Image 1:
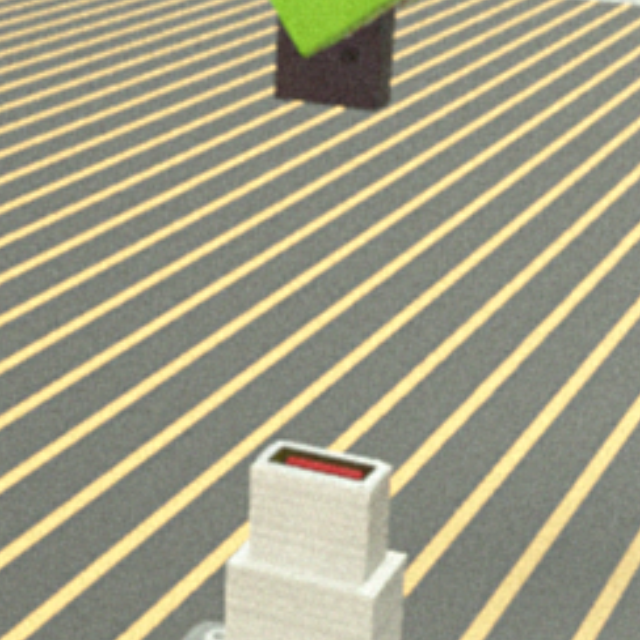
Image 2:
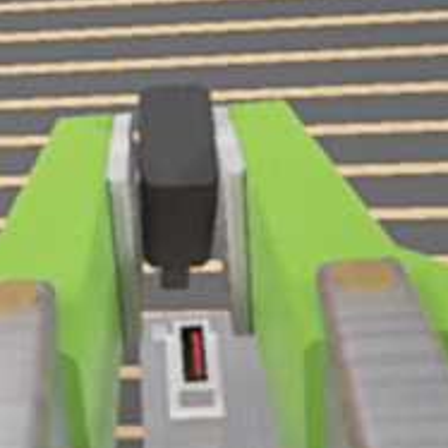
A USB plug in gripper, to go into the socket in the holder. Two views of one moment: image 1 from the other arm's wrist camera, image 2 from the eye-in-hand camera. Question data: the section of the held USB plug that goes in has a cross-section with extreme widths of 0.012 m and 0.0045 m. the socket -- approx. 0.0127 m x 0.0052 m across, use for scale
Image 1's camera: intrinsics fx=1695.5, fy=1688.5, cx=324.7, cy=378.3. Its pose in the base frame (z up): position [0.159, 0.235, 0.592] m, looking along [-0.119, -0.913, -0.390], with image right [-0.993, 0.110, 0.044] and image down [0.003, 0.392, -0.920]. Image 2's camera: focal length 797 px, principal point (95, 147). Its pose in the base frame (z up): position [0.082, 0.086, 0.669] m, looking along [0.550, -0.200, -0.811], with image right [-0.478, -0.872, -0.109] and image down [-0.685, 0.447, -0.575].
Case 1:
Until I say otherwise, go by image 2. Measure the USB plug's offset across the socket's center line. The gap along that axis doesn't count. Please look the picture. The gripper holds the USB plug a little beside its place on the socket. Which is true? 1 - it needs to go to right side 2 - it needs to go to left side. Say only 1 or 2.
1
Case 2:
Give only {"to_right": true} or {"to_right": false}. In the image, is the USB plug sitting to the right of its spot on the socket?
{"to_right": false}
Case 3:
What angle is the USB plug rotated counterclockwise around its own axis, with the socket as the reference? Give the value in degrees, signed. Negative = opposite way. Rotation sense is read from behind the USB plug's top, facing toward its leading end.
0.0
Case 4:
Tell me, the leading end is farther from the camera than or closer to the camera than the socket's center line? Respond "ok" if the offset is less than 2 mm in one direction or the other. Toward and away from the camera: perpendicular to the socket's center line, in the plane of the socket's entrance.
ok
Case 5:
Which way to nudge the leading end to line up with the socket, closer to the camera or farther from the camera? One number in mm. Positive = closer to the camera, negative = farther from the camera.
-0.4
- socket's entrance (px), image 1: (321, 463)
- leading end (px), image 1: (331, 102)
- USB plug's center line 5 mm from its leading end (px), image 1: (334, 56)
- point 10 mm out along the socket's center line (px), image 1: (325, 387)
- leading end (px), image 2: (172, 257)
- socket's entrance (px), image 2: (193, 353)
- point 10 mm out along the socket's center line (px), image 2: (193, 335)
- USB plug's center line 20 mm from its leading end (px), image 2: (175, 193)
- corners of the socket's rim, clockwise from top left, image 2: (179, 325), (203, 324), (208, 382), (183, 383)
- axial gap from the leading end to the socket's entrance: 45.0 mm
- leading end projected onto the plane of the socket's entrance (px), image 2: (178, 355)
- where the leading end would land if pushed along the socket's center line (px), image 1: (314, 474)
